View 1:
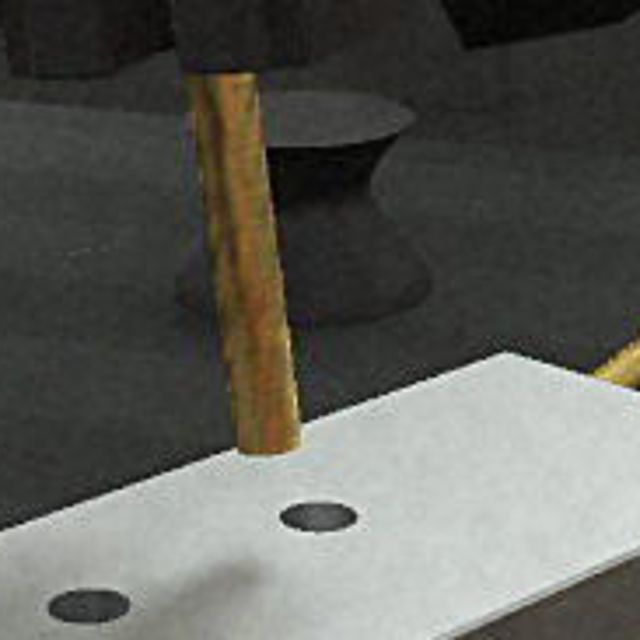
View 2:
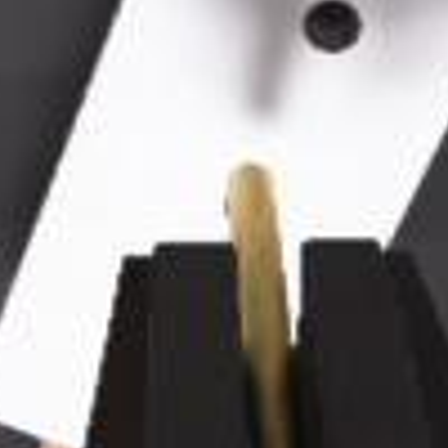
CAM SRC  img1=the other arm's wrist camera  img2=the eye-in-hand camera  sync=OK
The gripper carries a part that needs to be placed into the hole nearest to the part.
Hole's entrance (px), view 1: (318, 516)
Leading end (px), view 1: (269, 445)
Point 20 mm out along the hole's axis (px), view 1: (314, 267)
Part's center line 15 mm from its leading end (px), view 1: (243, 249)
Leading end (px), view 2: (250, 183)
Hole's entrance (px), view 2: (250, 207)
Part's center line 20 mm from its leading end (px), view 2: (259, 288)
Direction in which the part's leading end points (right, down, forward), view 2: [0.00, -0.38, 0.93]
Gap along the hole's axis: 8.4 mm
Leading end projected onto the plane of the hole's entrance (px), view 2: (255, 146)
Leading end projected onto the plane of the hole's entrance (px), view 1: (271, 551)
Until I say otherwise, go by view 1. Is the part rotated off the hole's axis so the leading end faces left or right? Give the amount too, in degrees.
Right, 6 deg
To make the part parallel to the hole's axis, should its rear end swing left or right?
Right
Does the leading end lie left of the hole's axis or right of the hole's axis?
Left
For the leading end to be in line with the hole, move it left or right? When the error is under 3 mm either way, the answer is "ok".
Right
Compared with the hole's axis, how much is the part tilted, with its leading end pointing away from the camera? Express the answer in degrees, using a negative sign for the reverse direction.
-2
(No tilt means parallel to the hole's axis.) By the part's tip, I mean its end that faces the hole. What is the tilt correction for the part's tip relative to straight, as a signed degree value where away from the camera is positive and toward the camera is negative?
+2°
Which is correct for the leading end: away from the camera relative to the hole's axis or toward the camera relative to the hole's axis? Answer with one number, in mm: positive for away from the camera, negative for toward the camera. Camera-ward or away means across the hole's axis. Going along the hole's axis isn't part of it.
-6.5
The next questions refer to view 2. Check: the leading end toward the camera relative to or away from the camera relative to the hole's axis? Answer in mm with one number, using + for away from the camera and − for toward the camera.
-7.4
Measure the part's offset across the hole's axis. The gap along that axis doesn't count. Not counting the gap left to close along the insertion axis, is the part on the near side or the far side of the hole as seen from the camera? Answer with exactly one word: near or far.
near
